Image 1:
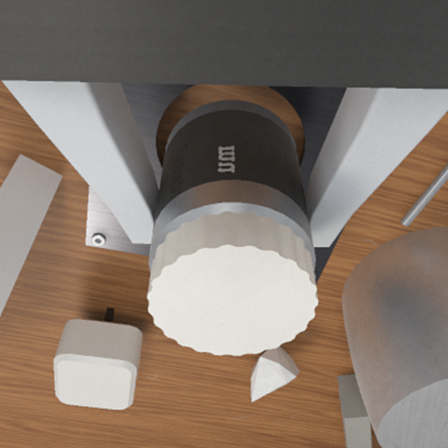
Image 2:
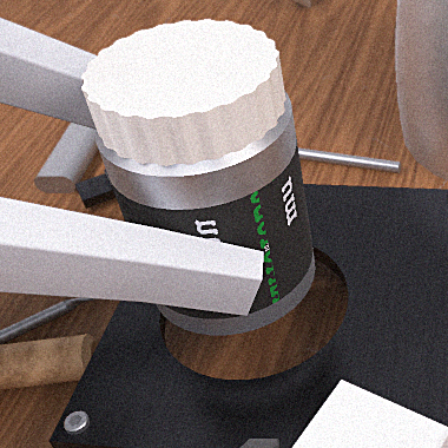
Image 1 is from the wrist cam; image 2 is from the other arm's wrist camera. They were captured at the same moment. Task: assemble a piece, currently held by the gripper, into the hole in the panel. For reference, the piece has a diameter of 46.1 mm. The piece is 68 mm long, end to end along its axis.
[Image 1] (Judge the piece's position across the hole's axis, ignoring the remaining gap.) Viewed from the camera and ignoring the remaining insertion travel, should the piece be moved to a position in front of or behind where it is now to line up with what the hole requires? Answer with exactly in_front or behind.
behind
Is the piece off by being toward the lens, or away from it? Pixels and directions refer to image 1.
Toward the lens, 3 mm.
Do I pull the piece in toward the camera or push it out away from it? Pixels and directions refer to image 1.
Push it out away from the camera, 3 mm.
